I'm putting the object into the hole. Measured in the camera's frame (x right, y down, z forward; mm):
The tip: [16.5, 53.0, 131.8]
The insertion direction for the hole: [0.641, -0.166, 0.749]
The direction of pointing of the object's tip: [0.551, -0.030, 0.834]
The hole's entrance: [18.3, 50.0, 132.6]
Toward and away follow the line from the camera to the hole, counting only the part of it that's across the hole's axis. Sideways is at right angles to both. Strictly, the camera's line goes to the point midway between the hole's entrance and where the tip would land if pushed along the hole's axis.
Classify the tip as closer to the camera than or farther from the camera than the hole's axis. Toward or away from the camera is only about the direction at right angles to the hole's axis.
Farther
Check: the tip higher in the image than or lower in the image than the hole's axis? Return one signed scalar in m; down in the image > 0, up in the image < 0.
0.0014
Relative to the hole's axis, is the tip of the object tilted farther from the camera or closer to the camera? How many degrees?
Farther, 11 degrees
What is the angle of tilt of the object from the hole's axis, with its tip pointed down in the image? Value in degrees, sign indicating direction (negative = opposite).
1
